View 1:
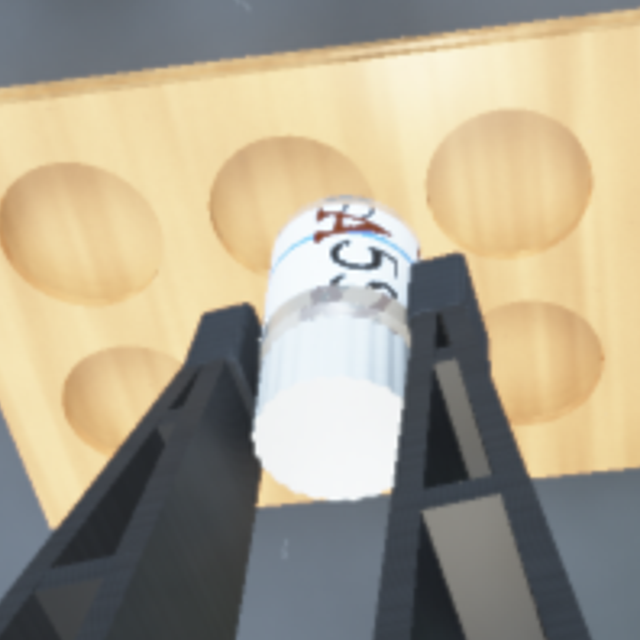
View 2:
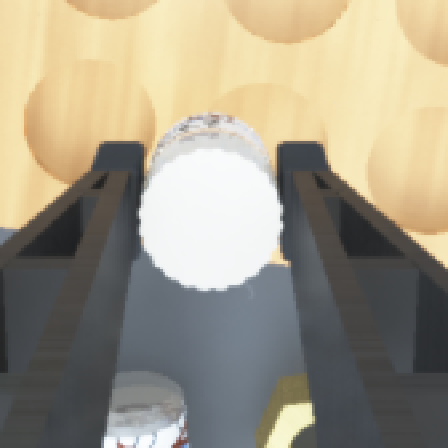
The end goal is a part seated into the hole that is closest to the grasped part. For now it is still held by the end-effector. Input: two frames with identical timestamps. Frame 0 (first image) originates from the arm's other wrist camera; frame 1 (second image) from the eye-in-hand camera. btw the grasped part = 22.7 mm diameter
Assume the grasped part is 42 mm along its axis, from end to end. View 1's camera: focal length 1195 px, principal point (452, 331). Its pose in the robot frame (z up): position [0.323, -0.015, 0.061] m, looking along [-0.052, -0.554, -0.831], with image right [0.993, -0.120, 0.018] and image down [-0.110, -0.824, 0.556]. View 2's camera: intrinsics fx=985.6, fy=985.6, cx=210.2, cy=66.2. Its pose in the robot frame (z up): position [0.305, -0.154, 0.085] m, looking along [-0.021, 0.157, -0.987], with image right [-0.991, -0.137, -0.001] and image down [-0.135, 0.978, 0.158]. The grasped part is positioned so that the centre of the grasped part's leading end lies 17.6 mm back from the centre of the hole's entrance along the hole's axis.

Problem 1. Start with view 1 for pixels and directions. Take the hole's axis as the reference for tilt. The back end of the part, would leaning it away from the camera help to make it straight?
No
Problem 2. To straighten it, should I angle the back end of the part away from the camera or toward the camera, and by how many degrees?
Toward the camera, 4 degrees
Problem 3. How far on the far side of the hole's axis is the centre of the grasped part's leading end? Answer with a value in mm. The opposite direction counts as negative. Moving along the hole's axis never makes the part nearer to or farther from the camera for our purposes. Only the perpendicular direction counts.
-4.5
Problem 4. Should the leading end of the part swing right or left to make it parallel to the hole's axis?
right
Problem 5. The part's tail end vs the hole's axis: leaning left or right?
right
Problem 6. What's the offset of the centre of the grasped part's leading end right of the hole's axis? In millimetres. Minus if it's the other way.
9.7
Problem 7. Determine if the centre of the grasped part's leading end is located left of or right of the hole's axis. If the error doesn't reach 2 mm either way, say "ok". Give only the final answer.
right
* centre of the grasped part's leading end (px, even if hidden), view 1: (348, 251)
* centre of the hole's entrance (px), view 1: (292, 212)
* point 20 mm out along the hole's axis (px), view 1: (280, 274)
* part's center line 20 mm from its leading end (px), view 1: (344, 332)
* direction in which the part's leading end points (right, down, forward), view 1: [-0.04, -0.62, 0.78]
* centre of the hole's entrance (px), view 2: (261, 148)
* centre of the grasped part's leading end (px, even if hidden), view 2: (210, 169)
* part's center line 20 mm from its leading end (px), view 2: (210, 190)
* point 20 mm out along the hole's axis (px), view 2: (267, 173)
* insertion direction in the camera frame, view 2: [0.00, -0.16, 0.99]
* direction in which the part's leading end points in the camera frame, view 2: [0.00, -0.08, 1.00]
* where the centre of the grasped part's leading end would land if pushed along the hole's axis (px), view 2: (210, 147)
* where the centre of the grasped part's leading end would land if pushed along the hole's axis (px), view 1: (354, 198)
